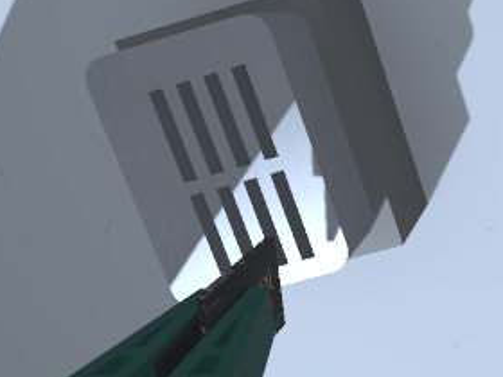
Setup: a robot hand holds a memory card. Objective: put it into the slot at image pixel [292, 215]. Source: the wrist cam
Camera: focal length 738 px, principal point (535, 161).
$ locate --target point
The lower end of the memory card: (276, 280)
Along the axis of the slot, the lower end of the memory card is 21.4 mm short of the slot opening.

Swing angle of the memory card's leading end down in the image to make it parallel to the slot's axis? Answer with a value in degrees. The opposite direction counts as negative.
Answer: 5

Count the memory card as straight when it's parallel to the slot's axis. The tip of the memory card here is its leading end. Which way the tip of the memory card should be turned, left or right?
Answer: It should be turned to the left.

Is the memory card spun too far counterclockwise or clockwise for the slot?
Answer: Clockwise

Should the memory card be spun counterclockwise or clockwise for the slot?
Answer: Counterclockwise

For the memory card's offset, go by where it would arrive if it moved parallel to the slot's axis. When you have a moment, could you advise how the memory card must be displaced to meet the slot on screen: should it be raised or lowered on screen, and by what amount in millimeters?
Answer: Raised, 10.4 mm

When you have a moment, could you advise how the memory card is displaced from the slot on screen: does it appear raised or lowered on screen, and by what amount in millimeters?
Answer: Lowered, 10.4 mm

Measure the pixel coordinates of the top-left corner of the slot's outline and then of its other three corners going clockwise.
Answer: (269, 173), (283, 169), (315, 256), (302, 260)

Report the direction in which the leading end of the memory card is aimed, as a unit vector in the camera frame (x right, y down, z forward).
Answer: [0.12, -0.29, 0.95]

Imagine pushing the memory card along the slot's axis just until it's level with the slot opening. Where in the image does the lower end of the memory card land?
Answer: (304, 251)
